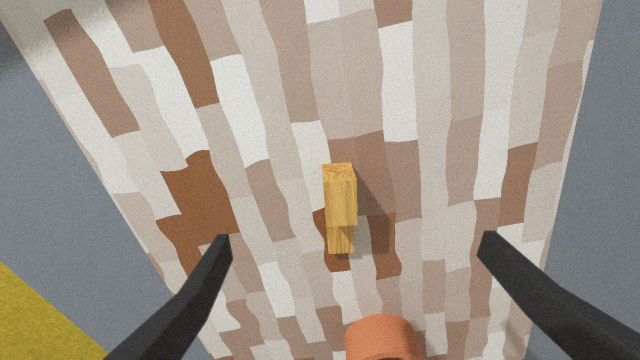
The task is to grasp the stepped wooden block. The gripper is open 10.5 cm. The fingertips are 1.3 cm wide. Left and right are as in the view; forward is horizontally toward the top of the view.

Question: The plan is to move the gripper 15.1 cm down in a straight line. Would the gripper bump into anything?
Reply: Yes
